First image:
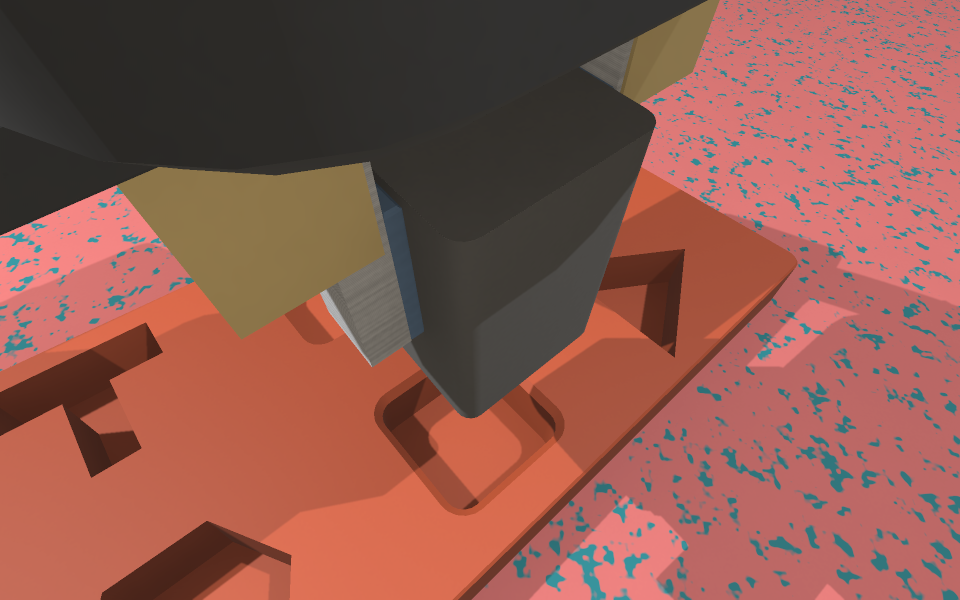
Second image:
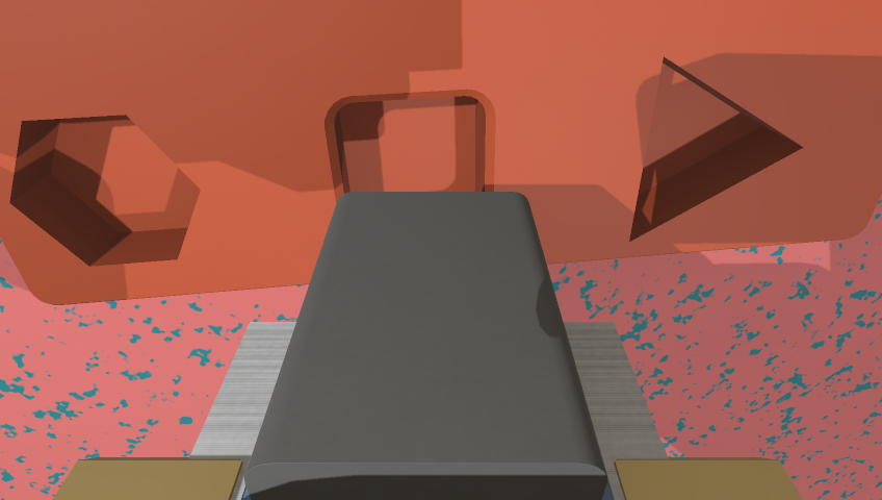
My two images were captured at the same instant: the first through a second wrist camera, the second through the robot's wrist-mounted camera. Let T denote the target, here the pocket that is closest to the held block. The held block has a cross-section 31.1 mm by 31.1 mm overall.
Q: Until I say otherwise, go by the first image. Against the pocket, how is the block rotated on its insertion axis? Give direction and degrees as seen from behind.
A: Clockwise 2°

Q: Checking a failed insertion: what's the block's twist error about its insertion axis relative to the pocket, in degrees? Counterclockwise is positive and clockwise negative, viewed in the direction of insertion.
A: -2°

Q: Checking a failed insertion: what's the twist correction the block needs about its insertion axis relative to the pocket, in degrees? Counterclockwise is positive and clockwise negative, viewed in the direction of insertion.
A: 2°

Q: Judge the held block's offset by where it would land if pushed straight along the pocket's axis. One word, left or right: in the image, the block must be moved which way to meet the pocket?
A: left

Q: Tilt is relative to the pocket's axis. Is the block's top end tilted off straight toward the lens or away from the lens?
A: Toward the lens, 6 degrees.

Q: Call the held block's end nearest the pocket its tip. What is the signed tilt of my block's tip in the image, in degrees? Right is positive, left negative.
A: 2°
